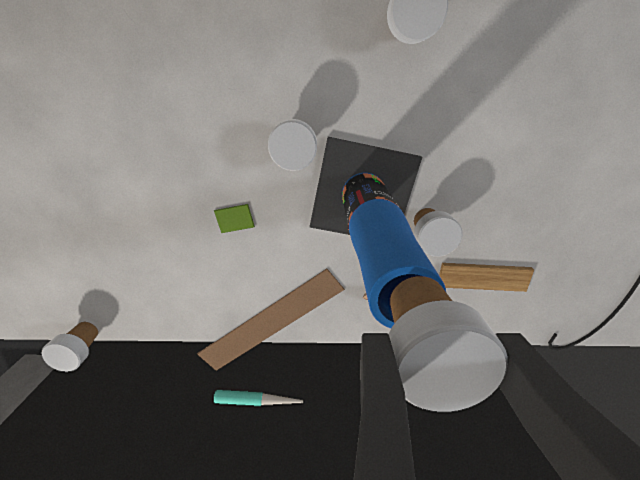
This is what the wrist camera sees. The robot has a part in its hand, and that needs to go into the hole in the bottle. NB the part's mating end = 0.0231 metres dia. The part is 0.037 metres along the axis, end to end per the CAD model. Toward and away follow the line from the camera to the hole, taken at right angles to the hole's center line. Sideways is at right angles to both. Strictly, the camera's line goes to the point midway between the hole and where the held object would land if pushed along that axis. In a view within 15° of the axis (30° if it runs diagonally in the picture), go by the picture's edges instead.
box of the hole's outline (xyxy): [377, 274, 437, 324]
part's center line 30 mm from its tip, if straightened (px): [443, 355]
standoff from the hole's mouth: 1 mm
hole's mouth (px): [407, 300]

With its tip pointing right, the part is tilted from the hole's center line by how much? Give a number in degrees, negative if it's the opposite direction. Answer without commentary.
0.1
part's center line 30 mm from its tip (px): [442, 355]
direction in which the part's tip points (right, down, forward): [0.01, -0.40, 0.92]
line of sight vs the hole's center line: 36.5 degrees
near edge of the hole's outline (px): [397, 276]
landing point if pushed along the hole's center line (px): [416, 297]
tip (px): [417, 299]
